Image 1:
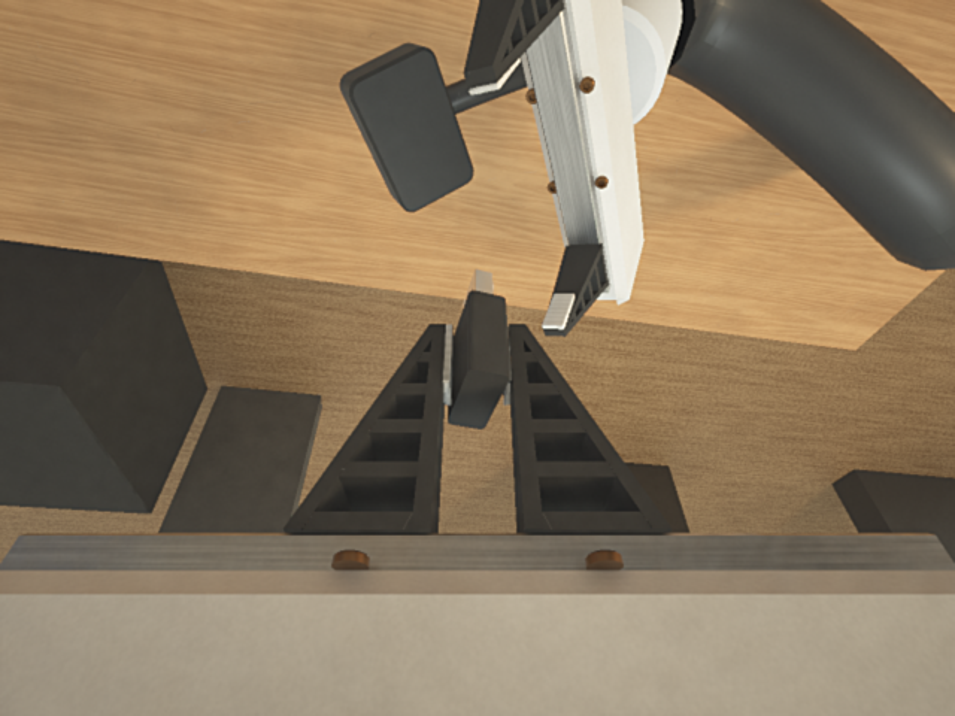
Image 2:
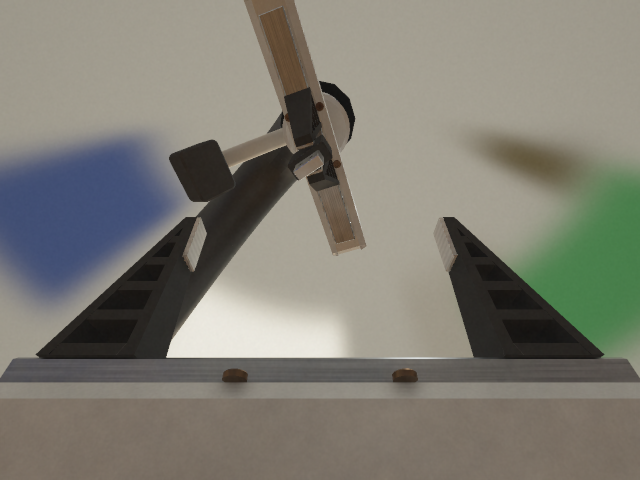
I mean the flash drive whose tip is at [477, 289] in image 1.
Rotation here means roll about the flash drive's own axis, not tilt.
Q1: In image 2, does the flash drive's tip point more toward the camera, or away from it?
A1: toward
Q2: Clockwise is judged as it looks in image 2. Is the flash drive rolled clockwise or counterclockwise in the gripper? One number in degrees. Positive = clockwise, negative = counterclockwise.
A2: -16
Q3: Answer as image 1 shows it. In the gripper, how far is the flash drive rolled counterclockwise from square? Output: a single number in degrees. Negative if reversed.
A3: -16
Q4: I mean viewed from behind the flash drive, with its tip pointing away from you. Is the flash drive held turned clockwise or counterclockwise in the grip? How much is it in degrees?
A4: clockwise, 16 degrees
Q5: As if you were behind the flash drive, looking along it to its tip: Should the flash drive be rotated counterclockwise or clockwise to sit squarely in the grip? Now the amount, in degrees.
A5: counterclockwise, 16 degrees
